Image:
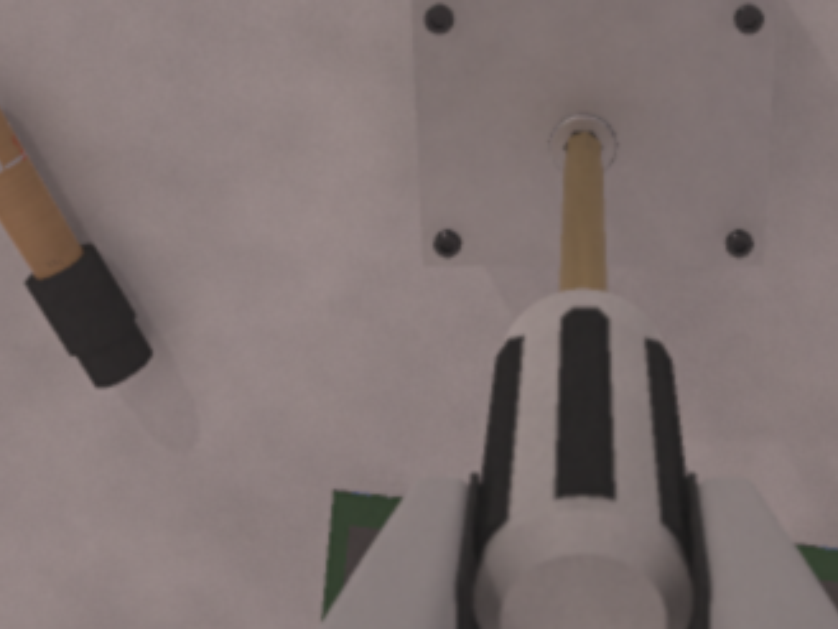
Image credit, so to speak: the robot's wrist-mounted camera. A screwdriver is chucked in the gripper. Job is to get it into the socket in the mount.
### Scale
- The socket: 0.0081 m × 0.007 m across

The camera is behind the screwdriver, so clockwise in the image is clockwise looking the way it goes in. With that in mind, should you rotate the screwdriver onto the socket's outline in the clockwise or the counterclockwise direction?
Rotate it in the clockwise direction.
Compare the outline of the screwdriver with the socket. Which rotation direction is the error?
Counterclockwise
